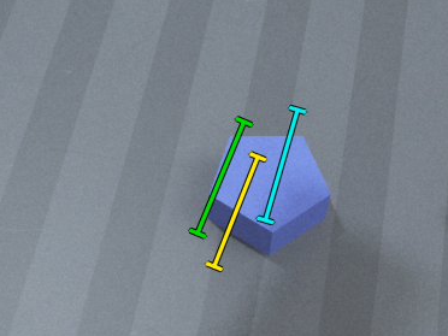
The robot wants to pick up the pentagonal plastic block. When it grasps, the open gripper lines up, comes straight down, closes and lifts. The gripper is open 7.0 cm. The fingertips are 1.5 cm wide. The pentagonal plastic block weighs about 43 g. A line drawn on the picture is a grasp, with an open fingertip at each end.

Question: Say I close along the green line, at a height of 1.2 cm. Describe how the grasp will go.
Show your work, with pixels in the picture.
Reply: Open fingertips: [197, 233] and [244, 121]
Way in: clear.
The fingers overlap it by 1.0 cm from their tips.
Width at the pads: 4.0 cm
Once gripped, the pads press on it about 20° from head-on.
Weight: about 43 g
Center of mass: [267, 190], 2.2 cm horizontally from the middle of where it's gripped
The pads can hold that.
Answer: It's held firmly, and lifts cleanly.
